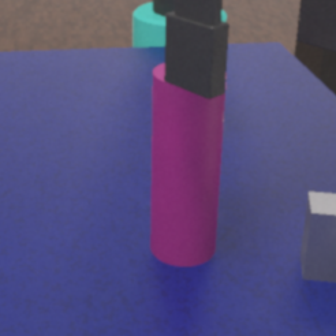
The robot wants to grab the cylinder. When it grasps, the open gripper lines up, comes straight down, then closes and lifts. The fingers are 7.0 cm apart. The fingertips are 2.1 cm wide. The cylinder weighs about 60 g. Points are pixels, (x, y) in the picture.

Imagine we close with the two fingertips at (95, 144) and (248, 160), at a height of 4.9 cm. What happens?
It's held firmly, and lifts cleanly.
